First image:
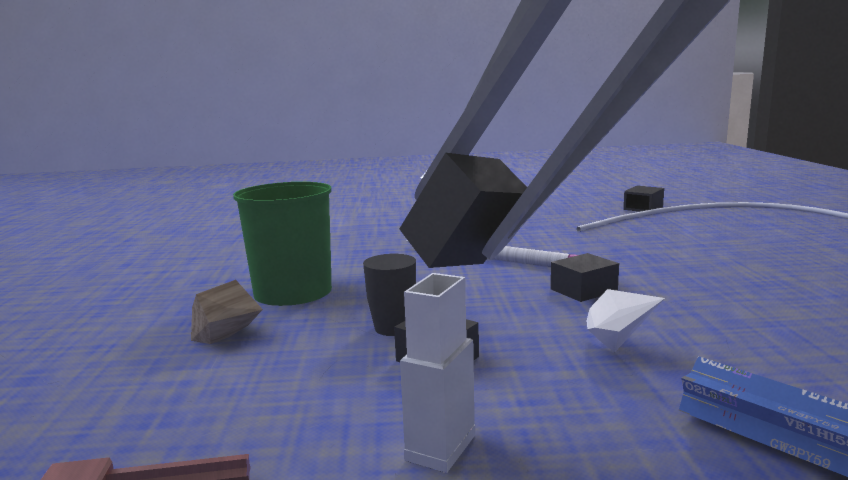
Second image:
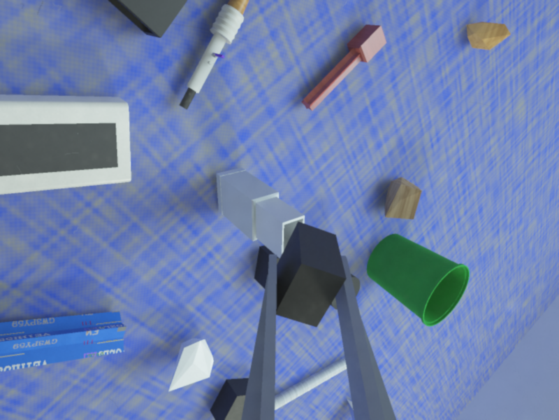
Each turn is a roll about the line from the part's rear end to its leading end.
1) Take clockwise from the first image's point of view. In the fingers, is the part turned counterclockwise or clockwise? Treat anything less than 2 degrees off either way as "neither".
clockwise
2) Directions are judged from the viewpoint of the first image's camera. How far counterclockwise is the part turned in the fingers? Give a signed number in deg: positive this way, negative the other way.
-21
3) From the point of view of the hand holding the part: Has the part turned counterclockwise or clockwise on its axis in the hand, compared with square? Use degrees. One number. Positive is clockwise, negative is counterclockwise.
21
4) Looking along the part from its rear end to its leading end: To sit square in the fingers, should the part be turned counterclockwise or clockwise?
counterclockwise
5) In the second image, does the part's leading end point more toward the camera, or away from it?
away
